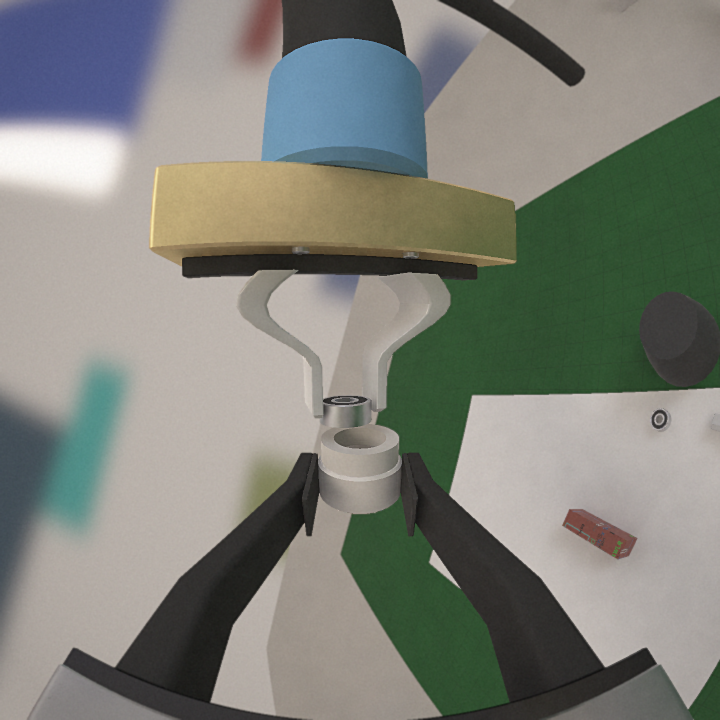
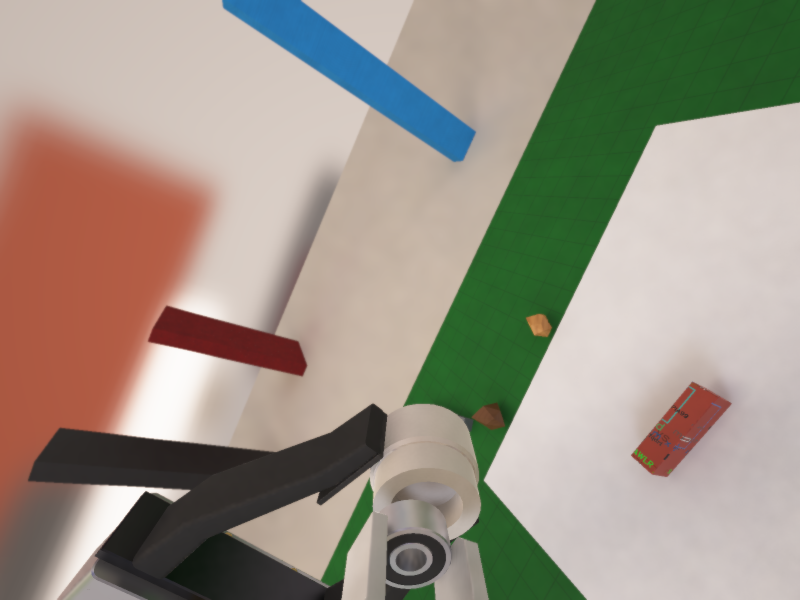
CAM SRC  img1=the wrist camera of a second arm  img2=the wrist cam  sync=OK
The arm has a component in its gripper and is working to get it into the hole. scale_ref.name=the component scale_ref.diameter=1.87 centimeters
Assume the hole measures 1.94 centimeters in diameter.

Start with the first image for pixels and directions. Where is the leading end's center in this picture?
(345, 420)

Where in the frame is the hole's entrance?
(359, 437)

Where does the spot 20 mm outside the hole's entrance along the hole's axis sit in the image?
(359, 385)

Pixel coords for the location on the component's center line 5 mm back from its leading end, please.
(345, 406)

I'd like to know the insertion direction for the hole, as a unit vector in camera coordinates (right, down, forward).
[0.00, 0.98, 0.18]

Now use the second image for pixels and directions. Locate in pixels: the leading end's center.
(408, 529)

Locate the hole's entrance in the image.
(426, 508)

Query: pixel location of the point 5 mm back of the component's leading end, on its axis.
(410, 549)

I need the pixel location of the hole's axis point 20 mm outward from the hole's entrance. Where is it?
(433, 594)

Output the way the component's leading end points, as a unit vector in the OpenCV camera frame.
[-0.05, -0.29, 0.95]

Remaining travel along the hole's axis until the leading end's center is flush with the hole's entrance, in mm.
7 mm

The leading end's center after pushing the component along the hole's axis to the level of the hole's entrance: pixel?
(408, 502)

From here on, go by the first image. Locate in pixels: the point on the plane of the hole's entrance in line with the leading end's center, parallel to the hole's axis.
(345, 439)

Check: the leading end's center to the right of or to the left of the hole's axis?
left

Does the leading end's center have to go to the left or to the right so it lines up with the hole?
right

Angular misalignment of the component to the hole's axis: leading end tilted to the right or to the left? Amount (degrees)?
1 deg right

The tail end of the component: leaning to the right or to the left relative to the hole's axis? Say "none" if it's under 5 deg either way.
none

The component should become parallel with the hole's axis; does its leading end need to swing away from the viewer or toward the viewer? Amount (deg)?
6 deg away

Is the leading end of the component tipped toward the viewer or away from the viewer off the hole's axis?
toward

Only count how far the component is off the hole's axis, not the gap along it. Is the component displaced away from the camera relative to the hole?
No

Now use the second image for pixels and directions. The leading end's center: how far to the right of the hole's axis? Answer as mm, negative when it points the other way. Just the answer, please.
-5

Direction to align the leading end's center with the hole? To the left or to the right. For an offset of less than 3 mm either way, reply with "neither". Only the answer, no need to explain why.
right

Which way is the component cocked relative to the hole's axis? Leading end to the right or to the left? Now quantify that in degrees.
3 deg left

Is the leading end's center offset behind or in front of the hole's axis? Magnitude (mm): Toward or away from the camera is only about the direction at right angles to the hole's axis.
2 mm in front

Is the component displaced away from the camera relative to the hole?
No
